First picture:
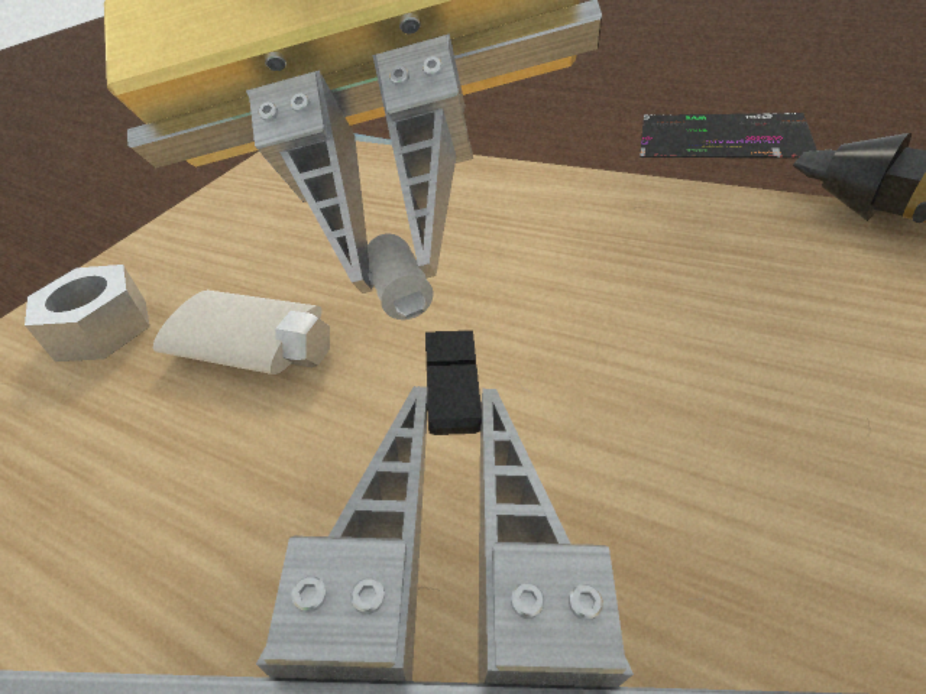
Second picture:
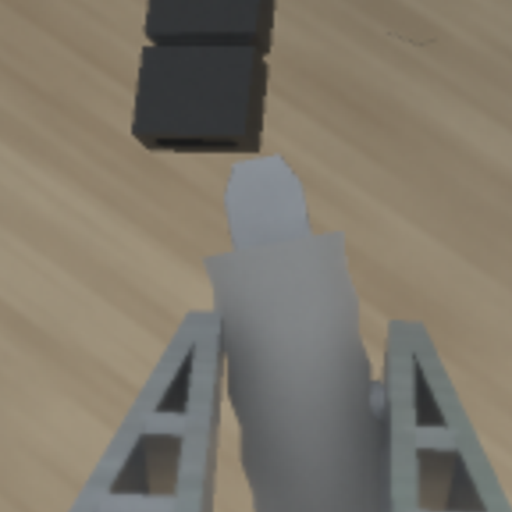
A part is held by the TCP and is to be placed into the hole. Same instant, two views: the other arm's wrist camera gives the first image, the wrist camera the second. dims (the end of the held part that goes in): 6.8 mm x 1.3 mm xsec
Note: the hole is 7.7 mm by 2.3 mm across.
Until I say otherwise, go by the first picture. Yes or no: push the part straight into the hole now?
No. Swing the part's rear end 13° right and 16° to the near side, pivoting on its tip. Turn it 15° counterclockwise, as seen from its rear end. Move the part 7 mm right and 5 mm to the far side. Then push it straight in.
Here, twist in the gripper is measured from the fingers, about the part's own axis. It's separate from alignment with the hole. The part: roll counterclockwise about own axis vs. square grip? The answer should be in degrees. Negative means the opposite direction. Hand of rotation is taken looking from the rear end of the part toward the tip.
-2
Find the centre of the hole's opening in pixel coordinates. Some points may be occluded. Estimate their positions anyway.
(449, 338)
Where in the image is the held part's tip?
(414, 313)
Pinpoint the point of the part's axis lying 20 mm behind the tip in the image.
(396, 274)
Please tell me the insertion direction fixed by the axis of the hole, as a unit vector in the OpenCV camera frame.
[0.07, 0.77, -0.64]
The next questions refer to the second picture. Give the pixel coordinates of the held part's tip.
(256, 159)
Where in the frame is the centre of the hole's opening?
(195, 143)
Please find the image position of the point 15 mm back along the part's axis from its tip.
(290, 335)
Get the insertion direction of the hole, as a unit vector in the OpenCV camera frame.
[0.10, -0.96, 0.25]
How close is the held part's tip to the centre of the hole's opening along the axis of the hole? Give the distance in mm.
3 mm
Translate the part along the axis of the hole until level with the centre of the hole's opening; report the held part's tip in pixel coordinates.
(260, 125)
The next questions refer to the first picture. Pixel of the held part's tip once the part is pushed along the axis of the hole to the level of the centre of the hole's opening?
(414, 323)
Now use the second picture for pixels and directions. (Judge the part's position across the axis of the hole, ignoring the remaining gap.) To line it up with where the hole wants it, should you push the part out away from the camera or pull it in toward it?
Push out
